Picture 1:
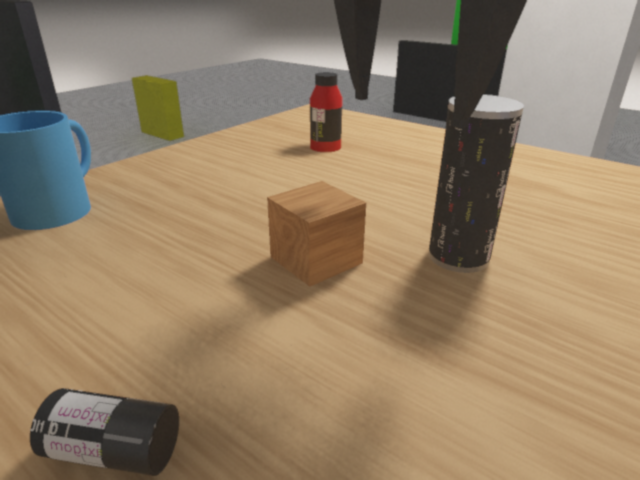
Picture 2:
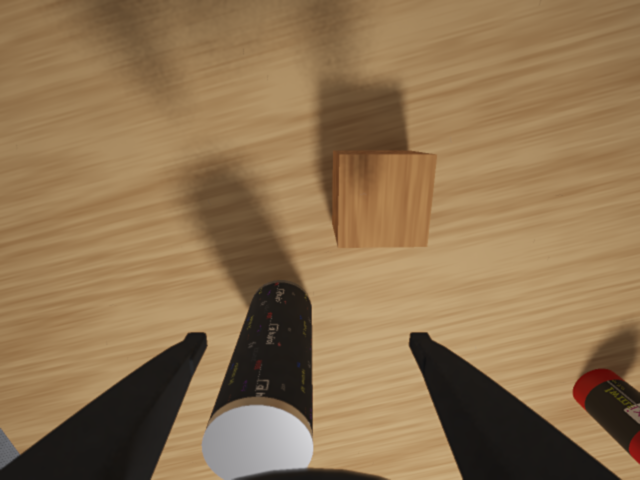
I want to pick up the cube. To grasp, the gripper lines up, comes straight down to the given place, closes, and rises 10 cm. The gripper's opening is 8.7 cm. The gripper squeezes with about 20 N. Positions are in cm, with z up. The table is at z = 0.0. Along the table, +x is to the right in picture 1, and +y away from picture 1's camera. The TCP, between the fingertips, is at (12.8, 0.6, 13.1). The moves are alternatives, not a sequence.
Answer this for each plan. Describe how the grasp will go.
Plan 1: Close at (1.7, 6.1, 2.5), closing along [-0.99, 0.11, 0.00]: A finger hits the cube on the way in.
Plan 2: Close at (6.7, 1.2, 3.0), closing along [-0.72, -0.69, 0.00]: It's held firmly, and lifts cleanly.
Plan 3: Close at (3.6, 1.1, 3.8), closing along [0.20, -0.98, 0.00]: It slips out as the fingers close.
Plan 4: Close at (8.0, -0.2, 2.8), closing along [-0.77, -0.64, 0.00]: It's held firmly, and lifts cleanly.
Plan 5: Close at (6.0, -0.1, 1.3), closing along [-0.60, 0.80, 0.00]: It's held firmly, and lifts cleanly.
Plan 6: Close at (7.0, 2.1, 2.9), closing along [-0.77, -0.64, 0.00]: It's held firmly, and lifts cleanly.
